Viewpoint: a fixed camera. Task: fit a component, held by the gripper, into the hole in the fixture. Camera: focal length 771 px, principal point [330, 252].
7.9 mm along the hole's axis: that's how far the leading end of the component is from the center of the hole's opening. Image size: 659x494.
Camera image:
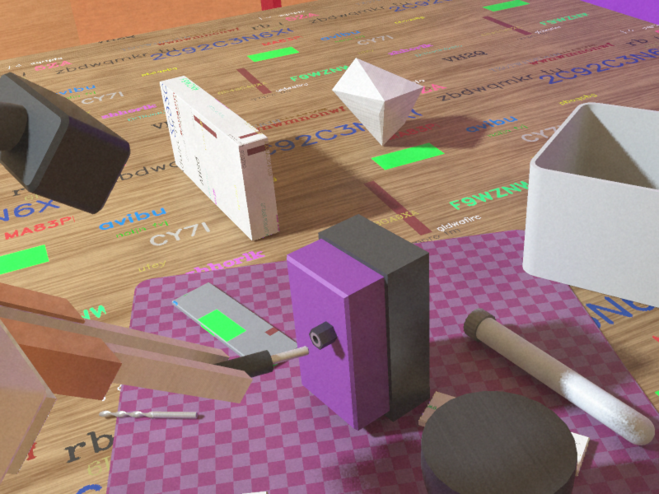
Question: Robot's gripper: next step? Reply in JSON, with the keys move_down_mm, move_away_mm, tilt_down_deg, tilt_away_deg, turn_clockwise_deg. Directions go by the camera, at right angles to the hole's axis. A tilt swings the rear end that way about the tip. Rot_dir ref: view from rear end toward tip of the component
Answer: {"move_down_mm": -2.5, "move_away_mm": 4.6, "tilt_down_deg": 13, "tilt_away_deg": -6, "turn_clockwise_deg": 0}
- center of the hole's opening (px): [315, 339]
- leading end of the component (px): [307, 350]
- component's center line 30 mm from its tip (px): [242, 368]
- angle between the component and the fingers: 38.4°
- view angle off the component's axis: 71.5°
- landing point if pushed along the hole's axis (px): [322, 342]
